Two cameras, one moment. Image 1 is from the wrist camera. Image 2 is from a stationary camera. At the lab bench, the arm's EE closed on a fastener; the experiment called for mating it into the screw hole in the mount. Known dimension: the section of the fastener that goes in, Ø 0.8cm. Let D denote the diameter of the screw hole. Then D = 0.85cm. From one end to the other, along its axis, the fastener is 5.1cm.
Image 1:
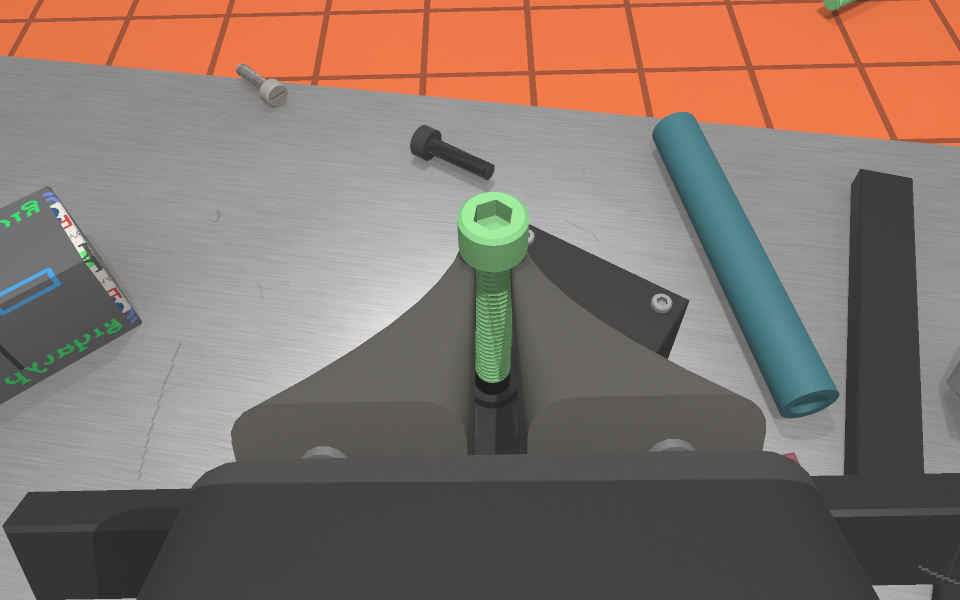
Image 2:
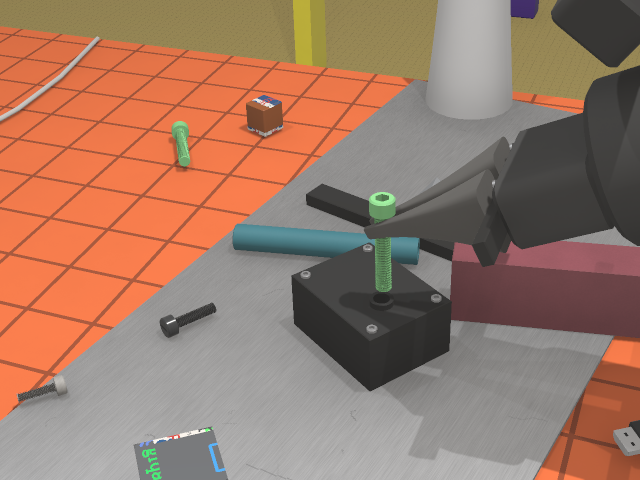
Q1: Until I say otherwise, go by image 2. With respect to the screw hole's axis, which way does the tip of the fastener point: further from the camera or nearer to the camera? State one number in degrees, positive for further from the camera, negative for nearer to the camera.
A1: -0.8
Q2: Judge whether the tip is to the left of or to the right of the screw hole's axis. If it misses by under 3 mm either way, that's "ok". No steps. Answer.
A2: ok
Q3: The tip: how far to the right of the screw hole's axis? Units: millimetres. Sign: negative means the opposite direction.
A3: 1
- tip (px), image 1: [492, 368]
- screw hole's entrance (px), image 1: [492, 378]
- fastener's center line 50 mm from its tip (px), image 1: [493, 220]
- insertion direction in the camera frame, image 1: [0.02, 0.57, 0.82]
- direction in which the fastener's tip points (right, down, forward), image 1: [0.01, 0.58, 0.81]
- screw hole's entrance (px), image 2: [381, 298]
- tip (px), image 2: [383, 287]
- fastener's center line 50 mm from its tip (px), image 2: [382, 200]
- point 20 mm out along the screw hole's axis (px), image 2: [381, 265]
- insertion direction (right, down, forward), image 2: [0.03, 0.84, 0.55]
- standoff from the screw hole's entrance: 7 mm
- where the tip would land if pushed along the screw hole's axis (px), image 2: [383, 298]
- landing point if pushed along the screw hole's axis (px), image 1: [493, 382]
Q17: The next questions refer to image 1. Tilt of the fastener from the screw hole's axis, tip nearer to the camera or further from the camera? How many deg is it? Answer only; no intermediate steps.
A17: nearer, 1.0°
